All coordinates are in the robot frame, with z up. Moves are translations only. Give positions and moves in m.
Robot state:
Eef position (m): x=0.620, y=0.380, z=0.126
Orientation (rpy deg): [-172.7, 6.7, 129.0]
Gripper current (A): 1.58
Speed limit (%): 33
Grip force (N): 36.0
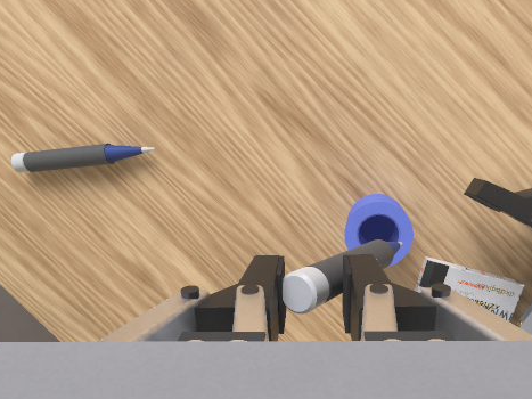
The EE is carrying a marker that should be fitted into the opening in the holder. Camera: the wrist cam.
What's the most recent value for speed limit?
33%
